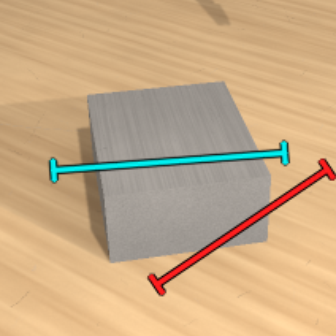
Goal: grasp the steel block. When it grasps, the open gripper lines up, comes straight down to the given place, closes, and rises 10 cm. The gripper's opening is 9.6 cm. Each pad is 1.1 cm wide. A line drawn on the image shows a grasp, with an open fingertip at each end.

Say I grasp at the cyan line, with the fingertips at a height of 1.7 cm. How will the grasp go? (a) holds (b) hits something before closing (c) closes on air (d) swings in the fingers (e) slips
a
